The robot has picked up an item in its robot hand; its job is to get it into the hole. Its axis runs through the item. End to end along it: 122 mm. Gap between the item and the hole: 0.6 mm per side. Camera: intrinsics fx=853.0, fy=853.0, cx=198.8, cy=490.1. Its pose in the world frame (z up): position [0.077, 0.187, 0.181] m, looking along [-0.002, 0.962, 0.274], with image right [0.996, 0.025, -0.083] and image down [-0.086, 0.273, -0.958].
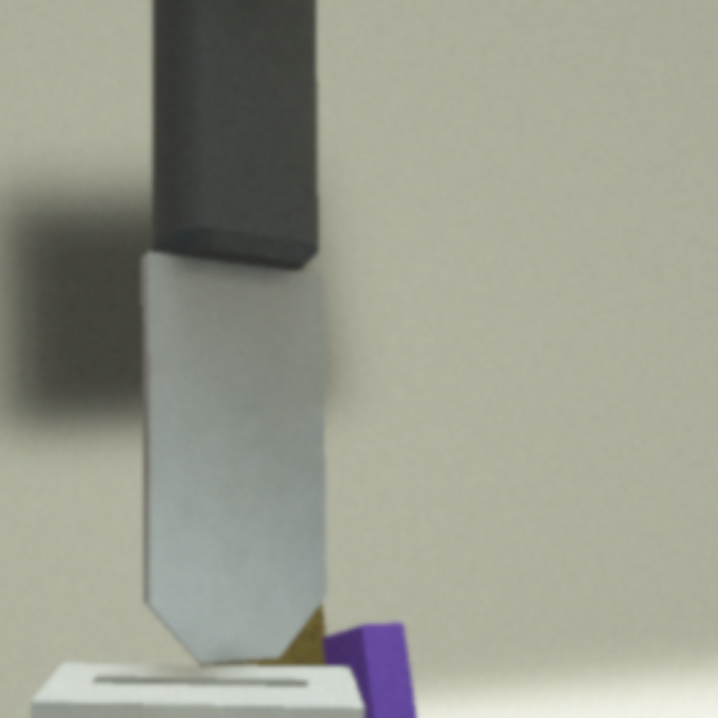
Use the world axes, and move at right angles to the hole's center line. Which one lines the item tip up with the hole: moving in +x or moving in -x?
-x
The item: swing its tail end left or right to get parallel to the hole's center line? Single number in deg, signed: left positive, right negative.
0
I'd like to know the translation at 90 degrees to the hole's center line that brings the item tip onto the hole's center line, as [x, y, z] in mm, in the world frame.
[-5.2, -4.8, -1.3]
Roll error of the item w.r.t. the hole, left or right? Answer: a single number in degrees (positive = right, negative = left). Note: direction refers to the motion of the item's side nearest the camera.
28
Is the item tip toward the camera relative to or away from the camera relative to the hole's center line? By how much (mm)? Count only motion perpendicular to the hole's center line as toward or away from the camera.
5.1 mm away
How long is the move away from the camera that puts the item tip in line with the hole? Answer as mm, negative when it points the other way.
-5.1
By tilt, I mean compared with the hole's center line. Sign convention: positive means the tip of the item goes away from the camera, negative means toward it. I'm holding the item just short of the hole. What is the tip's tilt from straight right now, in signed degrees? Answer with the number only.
-6
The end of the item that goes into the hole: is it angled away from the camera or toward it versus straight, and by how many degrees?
Toward the camera, 6°
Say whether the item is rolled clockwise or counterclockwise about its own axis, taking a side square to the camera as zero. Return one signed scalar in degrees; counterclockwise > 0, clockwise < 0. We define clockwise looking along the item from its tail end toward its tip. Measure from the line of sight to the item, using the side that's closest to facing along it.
27
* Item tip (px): (238, 659)
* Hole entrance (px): (199, 681)
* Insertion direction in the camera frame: [0.01, 1.00, 0.07]
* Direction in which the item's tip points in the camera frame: [0.01, 1.00, -0.04]
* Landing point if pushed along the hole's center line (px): (238, 669)
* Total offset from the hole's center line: 7.2 mm
